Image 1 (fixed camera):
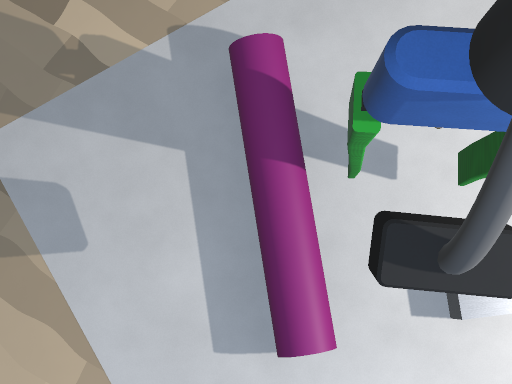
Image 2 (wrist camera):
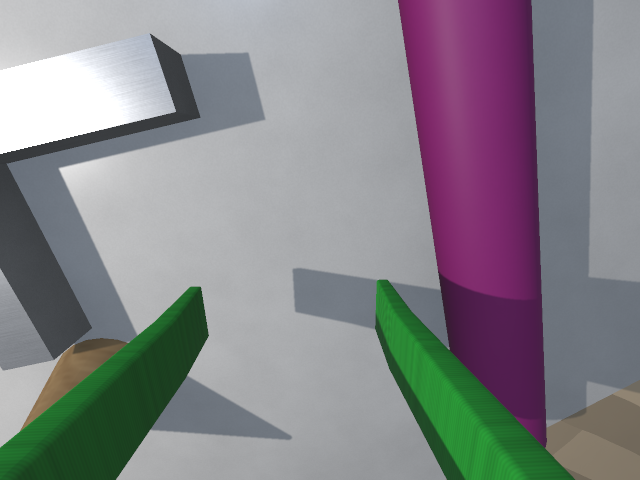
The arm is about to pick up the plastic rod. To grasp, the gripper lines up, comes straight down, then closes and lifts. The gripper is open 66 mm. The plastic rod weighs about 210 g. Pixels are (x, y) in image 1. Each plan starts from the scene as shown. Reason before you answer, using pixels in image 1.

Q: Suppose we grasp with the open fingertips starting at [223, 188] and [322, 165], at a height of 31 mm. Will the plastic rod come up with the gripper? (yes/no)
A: Way in: clear.
The fingers overlap it by 7 mm from their tips.
They meet a corner or a slope.
That's too steep for friction to hold.
Answer: no

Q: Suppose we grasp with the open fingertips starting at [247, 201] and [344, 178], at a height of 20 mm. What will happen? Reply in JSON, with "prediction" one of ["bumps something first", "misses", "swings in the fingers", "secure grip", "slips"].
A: Way in: clear.
The fingers overlap it by 18 mm from their tips.
Width at the pads: 38 mm
Once gripped, the pads press on it about 5° from head-on.
Weight: about 210 g
Center of mass: [280, 192], 1 mm horizontally from the middle of where it's gripped
The pads can hold that.
Answer: {"prediction": "secure grip"}

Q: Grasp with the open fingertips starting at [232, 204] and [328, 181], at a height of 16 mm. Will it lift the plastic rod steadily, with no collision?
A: Way in: clear.
The fingers overlap it by 22 mm from their tips.
Width at the pads: 39 mm
Once gripped, the pads press on it about 5° from head-on.
Weight: about 210 g
Center of mass: [280, 192], 0 mm horizontally from the middle of where it's gripped
The pads can hold that.
Answer: Yes

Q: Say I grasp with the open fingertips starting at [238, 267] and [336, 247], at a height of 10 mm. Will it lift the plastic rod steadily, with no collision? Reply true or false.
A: Way in: clear.
The fingers overlap it by 28 mm from their tips.
Width at the pads: 38 mm
Once gripped, the pads press on it head-on.
Weight: about 210 g
Center of mass: [280, 192], 42 mm horizontally from the middle of where it's gripped
The pads can hold that.
Answer: true
